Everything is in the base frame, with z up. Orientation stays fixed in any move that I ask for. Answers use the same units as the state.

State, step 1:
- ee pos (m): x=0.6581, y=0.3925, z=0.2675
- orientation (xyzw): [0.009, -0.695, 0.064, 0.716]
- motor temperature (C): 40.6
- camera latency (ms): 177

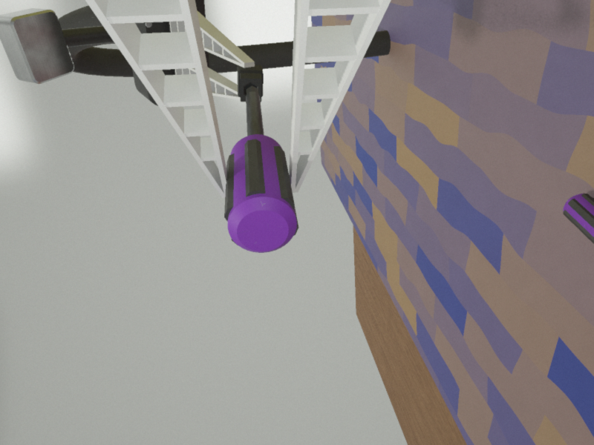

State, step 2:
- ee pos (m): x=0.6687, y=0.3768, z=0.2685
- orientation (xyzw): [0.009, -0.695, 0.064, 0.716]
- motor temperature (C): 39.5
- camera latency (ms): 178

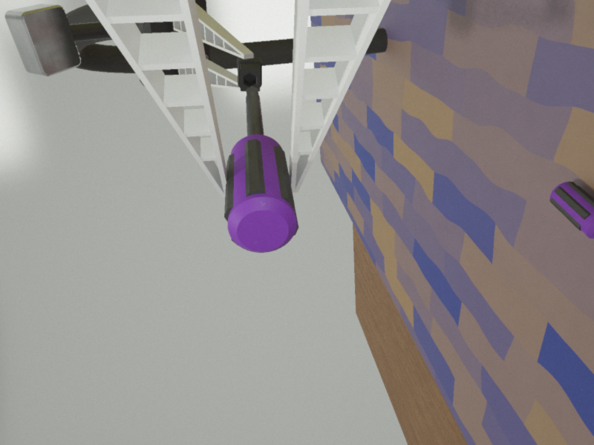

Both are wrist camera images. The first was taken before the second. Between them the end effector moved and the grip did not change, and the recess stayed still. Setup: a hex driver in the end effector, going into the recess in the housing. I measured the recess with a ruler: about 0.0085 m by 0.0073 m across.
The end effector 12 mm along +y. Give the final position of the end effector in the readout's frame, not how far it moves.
x=0.6687, y=0.3888, z=0.2685
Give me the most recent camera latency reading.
178 ms
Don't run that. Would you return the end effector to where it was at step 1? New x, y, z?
x=0.6581, y=0.3925, z=0.2675
